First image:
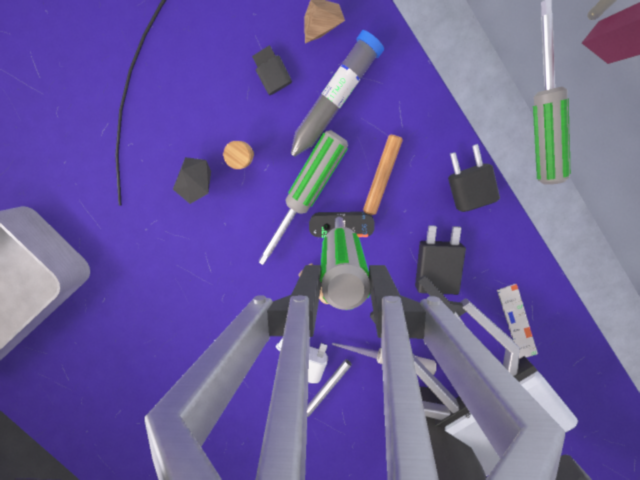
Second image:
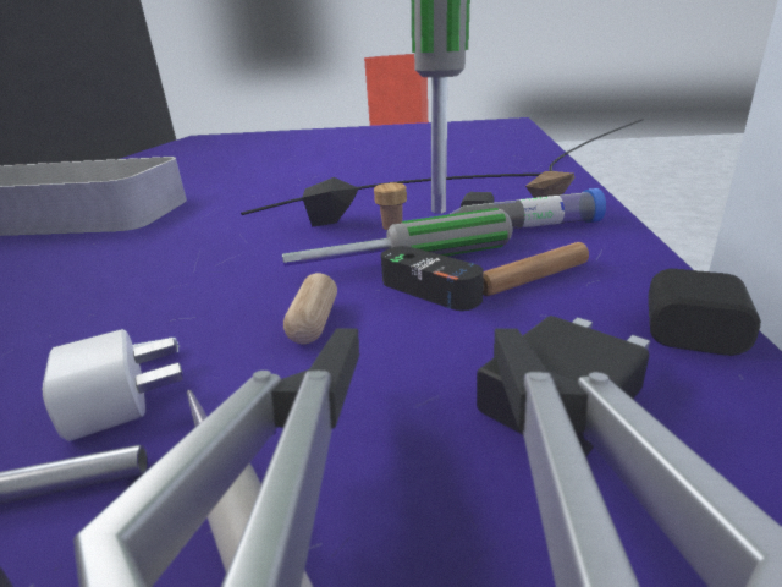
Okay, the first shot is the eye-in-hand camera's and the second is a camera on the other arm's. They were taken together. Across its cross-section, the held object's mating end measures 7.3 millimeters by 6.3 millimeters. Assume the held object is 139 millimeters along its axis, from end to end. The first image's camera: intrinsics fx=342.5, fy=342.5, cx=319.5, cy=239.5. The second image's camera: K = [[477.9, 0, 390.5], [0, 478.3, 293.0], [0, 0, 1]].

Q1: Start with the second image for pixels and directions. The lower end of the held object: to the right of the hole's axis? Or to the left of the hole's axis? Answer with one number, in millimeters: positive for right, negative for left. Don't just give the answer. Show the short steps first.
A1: Tip at (438, 211), hole at (409, 256)
Gap along the axis ≈ 23.2 mm
Pushed straight in, it lands at (439, 253)
Its miss has a component of 30.4 px right
Scale that way ≈ 1.88 px/mm
Offset = 30.4 / 1.88 = 16.2 mm
So: 16.2
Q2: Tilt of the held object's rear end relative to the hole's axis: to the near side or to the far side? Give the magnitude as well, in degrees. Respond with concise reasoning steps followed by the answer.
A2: If it were straight, the held object would be seen about 73° from end-on
It's seen about 71° from end-on
Its rear end leans 73 - 71 = 2° to the near side, so its tip points to the far side
So: Near side, 2°
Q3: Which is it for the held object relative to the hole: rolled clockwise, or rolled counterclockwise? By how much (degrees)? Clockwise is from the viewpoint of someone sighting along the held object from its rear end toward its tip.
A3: Can't tell exactly from this view: probably between 23° clockwise and 7° counterclockwise. I'd look again from closer, or from another side.
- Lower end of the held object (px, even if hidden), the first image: (339, 220)
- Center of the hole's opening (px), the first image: (326, 227)
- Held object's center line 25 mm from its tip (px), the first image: (339, 227)
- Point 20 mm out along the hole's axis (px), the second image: (407, 220)
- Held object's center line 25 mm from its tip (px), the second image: (439, 162)
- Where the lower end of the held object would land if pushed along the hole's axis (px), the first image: (339, 214)
